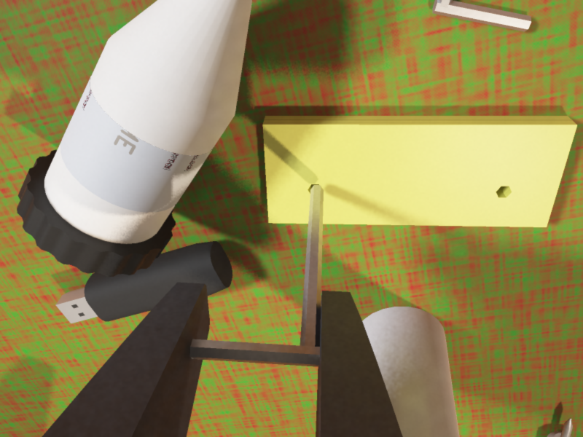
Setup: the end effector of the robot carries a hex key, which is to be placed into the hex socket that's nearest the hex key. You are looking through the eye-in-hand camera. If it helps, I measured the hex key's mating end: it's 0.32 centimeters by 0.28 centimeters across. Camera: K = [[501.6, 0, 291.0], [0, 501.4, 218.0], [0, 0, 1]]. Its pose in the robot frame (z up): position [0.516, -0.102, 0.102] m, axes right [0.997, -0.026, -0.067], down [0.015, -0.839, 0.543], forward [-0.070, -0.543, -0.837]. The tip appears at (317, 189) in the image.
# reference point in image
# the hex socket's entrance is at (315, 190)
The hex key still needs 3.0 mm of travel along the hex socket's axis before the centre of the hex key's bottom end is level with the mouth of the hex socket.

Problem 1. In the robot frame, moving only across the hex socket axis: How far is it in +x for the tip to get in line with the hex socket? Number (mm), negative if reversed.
-0.6

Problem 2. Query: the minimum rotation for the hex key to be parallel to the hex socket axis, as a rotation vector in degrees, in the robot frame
[0, 0, 0]

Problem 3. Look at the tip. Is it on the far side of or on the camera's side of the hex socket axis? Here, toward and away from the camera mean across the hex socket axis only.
Camera's side

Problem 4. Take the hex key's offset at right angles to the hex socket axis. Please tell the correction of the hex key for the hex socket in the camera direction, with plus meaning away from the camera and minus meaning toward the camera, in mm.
+1.9 mm

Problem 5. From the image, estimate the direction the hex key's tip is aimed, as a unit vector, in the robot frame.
[0.00, 0.00, -1.00]

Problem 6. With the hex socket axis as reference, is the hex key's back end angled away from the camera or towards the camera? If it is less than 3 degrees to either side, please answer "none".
none

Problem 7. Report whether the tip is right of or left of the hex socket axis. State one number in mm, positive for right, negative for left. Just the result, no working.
0.5

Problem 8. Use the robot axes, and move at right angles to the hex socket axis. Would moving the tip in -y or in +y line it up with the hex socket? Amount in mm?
1.8 mm -y

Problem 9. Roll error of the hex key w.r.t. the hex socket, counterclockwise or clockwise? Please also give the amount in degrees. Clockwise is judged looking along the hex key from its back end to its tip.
2 degrees clockwise
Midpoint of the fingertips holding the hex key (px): (264, 306)
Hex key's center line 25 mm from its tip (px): (314, 249)
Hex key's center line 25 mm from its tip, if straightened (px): (314, 250)
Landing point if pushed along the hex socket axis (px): (317, 183)
